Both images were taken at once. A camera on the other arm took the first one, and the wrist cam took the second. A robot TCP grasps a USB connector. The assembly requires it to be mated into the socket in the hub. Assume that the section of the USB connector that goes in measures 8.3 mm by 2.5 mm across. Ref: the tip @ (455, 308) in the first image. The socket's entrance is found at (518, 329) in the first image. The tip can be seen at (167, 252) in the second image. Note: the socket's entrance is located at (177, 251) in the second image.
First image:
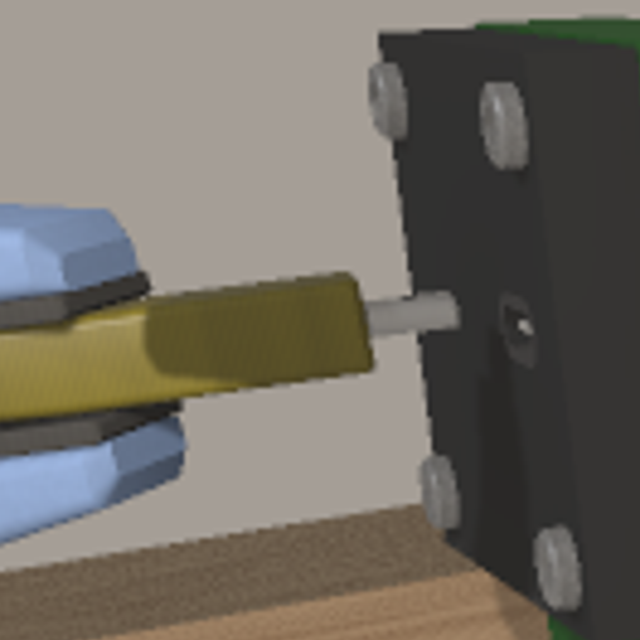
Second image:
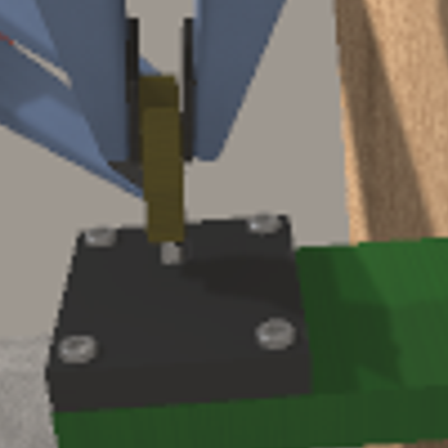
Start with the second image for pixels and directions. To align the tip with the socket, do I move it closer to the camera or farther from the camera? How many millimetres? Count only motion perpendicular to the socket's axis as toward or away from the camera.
6 mm farther
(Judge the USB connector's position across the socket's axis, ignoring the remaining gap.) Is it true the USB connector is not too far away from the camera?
Yes
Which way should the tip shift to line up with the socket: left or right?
Right
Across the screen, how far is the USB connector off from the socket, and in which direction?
2 mm to the left
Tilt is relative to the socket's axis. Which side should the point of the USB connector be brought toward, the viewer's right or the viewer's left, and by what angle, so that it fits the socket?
The viewer's right, 3°
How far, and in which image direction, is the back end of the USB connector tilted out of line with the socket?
3° to the right
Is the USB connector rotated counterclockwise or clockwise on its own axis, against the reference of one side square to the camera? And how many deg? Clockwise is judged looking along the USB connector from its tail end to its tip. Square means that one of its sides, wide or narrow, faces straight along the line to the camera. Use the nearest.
Can't tell exactly from this view: somewhere between 32° clockwise and 17° counterclockwise. A closer look or another angle would help.
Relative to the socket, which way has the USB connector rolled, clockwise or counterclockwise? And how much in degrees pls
Can't tell exactly from this view: somewhere between 24° clockwise and 24° counterclockwise. A closer look or another angle would help.
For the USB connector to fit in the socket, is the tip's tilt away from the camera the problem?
Yes
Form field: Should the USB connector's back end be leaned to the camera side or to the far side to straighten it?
The back end should be leaned 9° to the far side.
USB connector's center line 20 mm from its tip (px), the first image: (192, 343)
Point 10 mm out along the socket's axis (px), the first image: (388, 341)
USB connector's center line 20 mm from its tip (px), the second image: (162, 164)
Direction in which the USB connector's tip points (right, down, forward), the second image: [0.01, 0.77, 0.63]
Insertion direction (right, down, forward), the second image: [0.08, 0.85, 0.51]
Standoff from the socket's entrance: 3 mm
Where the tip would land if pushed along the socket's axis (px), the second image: (169, 267)
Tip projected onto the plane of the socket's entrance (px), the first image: (497, 304)
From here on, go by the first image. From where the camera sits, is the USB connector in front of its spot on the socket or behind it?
behind
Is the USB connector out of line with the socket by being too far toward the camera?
No
